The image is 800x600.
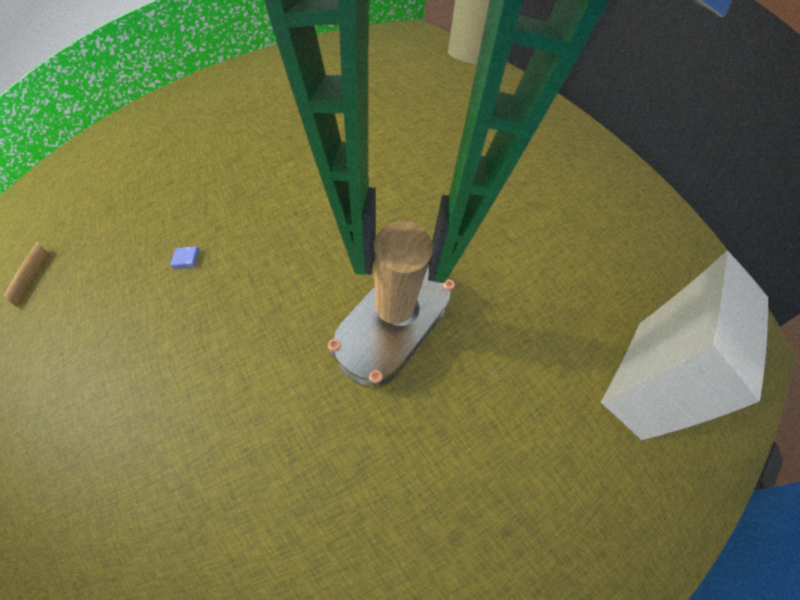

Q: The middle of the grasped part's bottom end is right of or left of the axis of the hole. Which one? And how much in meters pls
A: Left, 0.0029 m

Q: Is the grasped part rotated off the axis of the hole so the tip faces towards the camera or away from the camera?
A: Away

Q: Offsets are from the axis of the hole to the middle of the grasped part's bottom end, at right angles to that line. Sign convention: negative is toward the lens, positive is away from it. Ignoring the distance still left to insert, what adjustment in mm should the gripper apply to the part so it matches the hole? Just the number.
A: 2.8

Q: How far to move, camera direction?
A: 2.8 mm away from the camera.

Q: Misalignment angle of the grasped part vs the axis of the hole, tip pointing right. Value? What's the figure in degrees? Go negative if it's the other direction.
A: -1.2
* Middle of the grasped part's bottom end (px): (394, 304)
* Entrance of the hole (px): (400, 307)
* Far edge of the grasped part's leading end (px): (396, 286)
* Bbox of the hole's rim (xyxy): [380, 290, 419, 325]
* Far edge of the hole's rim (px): (401, 290)
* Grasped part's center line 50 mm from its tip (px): (400, 263)
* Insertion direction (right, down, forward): [-0.06, 0.48, 0.88]
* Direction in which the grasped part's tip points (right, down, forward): [-0.06, 0.33, 0.94]
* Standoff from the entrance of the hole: 0.0078 m
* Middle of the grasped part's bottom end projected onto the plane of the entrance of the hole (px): (394, 311)
